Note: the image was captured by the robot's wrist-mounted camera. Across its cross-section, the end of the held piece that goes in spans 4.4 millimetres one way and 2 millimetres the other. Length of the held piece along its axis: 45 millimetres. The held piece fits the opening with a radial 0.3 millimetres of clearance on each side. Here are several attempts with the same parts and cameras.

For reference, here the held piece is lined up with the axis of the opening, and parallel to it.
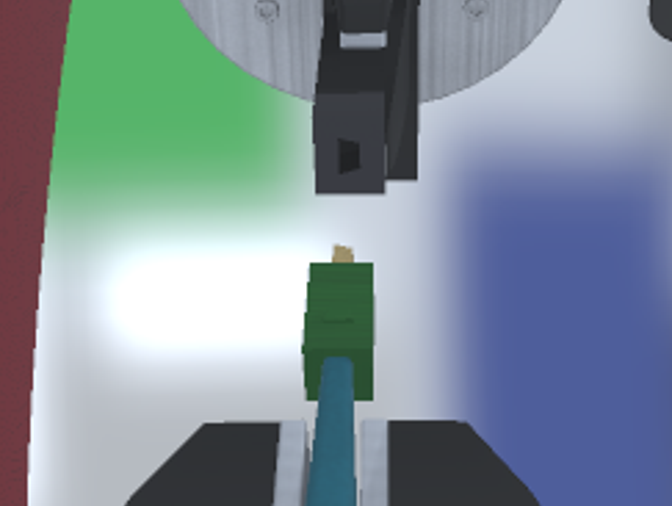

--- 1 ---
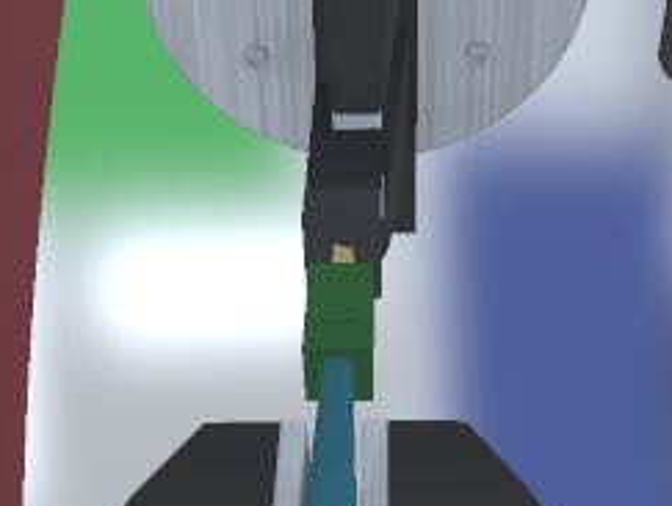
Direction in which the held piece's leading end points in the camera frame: [-0.02, -0.70, 0.71]
